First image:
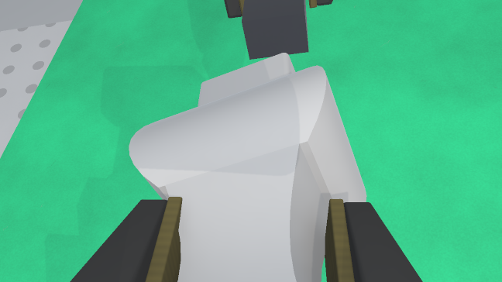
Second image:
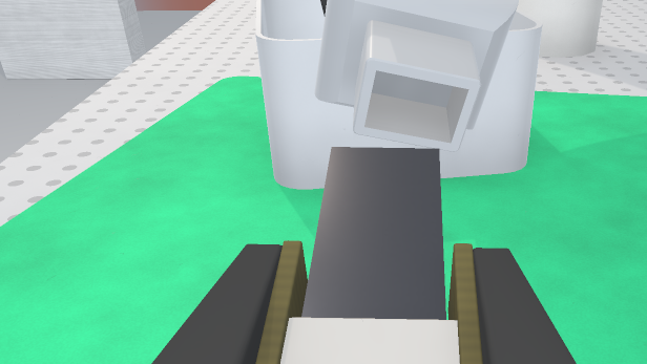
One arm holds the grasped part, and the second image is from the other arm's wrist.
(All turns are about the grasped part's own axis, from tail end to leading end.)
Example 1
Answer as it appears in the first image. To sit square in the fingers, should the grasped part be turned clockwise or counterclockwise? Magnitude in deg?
21° clockwise
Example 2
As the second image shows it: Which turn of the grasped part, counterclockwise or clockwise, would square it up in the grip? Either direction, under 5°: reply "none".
counterclockwise
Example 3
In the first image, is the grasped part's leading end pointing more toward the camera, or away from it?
away
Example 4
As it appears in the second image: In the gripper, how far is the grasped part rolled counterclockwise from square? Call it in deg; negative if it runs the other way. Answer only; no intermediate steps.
-21
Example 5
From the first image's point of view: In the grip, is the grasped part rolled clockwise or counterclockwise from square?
counterclockwise
